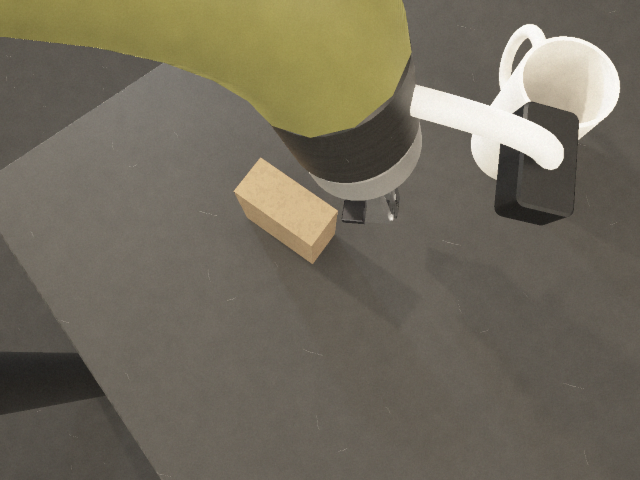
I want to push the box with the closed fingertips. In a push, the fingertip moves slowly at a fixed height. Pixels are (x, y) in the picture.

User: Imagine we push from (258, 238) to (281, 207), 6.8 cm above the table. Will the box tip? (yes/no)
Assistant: yes
